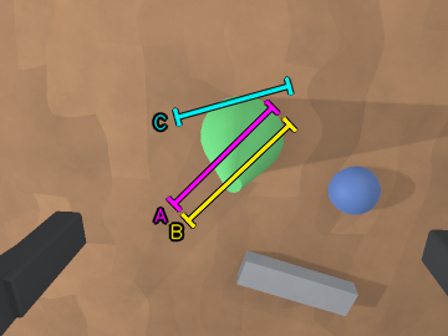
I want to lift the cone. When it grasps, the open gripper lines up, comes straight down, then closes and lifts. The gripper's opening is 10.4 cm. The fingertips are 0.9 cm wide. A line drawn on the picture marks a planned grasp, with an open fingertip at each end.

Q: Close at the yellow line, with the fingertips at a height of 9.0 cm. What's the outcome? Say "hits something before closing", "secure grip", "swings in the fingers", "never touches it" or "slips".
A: secure grip
